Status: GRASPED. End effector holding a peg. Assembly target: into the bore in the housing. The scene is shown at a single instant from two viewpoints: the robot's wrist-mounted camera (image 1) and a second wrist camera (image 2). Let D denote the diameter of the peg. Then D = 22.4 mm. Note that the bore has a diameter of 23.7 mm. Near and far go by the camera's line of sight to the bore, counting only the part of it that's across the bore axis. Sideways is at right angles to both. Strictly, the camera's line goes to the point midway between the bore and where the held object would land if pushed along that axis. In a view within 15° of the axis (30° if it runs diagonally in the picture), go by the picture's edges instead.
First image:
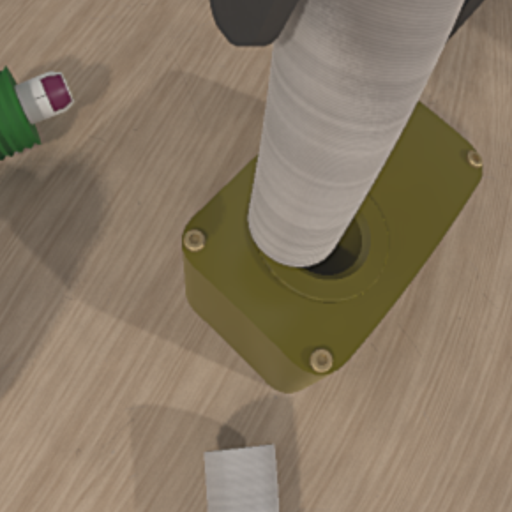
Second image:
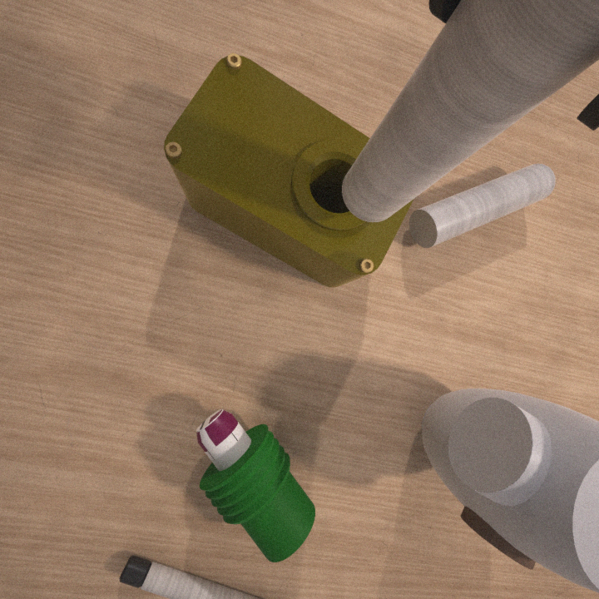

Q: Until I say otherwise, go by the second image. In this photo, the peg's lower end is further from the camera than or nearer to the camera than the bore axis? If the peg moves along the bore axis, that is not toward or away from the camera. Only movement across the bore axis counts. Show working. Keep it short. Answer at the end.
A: The second image: bottom at (371, 192), bore at (338, 183)
The first image: bottom at (294, 221), bore at (323, 231)
Let g be the gap along the axis, d the offset away from the second image's camera, and s the offset to the right in the second image
s ≈ 12.1 mm
In the second image it looks 4.0 mm out along the axis: 0.52 g + 0.85 d - 0.08 s = 4.0
In the first image it looks -1.7 mm out along the axis: 0.48 g - 0.3 d - 0.82 s = -1.7
Solving: g = 15.0 mm, d = -3.4 mm
Answer: Nearer
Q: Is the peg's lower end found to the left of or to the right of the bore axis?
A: Right
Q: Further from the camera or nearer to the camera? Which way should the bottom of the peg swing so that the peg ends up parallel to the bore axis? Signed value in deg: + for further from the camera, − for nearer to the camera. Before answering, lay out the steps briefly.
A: If it were straight, the peg would be seen about 34° from end-on
It's seen about 34° from end-on
Its back end leans 34 - 34 = 0°
Answer: 0
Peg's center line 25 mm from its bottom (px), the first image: (315, 165)
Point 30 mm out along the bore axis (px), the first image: (353, 173)
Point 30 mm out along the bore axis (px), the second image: (367, 139)
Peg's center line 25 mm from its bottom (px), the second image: (407, 153)
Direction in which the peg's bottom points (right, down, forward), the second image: [-0.17, 0.08, 0.98]
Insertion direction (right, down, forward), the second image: [-0.17, 0.08, 0.98]
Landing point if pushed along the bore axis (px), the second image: (356, 208)
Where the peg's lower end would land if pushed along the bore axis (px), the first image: (284, 246)
